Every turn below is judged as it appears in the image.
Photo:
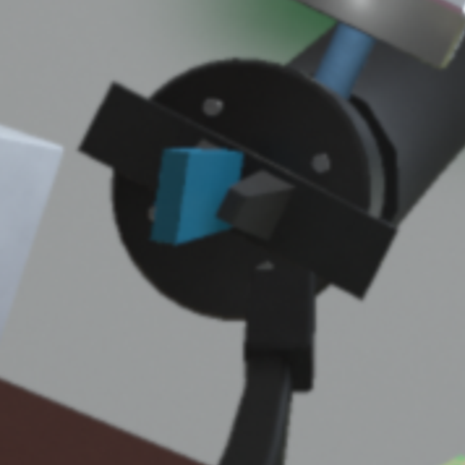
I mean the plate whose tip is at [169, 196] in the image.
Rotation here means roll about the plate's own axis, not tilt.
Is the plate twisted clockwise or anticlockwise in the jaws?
Anticlockwise
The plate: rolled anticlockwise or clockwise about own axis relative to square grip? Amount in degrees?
Anticlockwise, 19.3°
